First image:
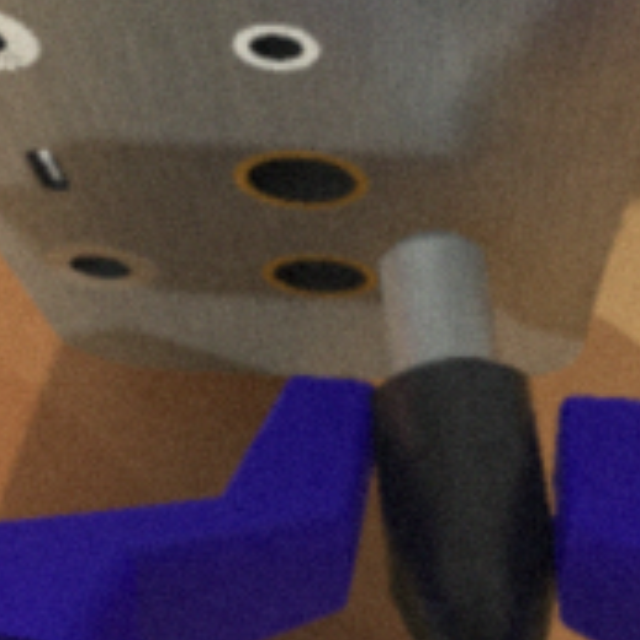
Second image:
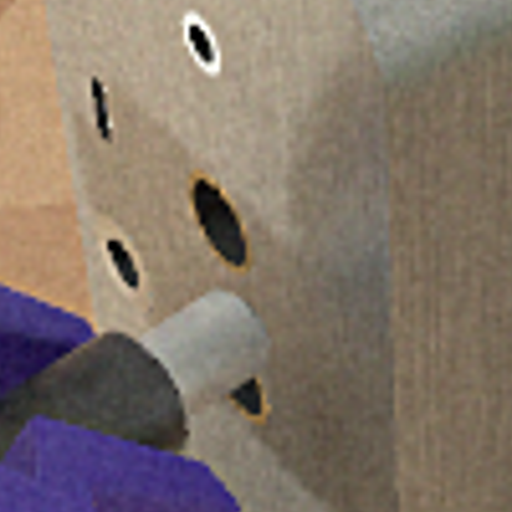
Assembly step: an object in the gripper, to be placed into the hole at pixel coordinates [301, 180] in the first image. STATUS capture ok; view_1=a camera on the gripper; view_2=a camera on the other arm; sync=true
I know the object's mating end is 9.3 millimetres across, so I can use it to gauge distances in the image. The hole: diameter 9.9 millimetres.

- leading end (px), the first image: [430, 248]
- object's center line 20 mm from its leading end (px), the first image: [458, 459]
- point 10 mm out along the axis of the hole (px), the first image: [293, 285]
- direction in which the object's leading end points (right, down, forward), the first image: [-0.13, -0.81, 0.58]
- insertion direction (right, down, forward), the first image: [0.01, -0.86, 0.52]
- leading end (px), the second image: [245, 325]
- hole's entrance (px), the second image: [219, 222]
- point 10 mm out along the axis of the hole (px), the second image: [138, 265]
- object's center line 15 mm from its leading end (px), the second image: [132, 398]
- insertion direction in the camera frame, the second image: [0.73, -0.41, 0.54]
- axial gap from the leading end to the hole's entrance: 5.1 mm
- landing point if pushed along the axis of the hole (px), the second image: [286, 302]
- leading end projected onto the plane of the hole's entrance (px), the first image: [431, 196]

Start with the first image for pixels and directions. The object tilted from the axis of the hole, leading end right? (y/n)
no

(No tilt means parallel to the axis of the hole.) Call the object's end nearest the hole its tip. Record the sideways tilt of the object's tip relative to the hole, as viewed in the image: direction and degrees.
Left, 8°

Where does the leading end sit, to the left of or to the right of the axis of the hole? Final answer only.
right

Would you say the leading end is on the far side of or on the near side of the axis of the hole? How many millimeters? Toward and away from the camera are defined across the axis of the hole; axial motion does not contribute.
1.9 mm to the far side

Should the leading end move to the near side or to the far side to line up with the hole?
near side

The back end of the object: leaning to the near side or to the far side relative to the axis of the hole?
near side

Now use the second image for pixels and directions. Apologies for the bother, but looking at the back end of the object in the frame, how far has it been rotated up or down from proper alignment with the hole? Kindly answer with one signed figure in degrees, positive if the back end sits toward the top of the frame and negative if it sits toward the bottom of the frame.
-3°
